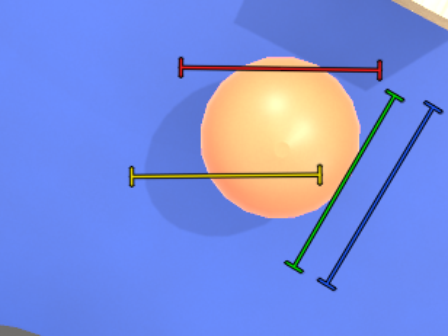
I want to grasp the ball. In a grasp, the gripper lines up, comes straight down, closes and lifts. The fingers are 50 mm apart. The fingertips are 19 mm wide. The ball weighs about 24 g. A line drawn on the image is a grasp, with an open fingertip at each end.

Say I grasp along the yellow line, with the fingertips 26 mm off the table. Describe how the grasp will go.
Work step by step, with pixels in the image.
Open fingertips: [131, 176] and [319, 174]
Way in: a finger hits the ball at [325, 153].
Answer: A finger hits the ball on the way in.
